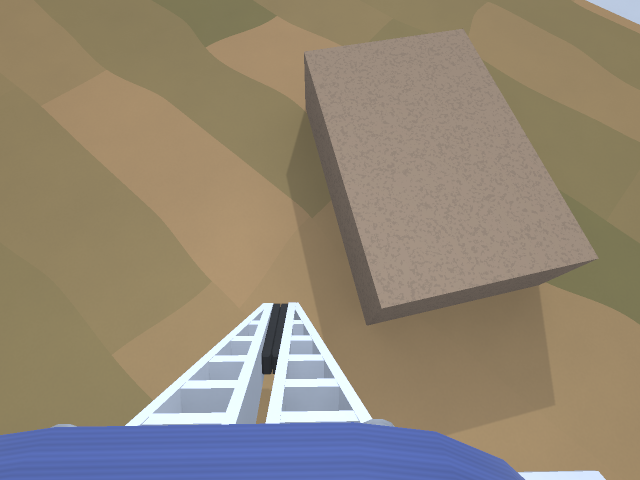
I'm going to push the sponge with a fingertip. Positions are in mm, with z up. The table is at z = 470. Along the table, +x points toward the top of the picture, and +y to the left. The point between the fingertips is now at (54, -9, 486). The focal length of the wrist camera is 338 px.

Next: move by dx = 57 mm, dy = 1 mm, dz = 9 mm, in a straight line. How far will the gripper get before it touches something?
All the way

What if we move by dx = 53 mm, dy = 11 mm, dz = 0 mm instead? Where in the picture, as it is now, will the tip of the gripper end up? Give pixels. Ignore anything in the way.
(258, 170)
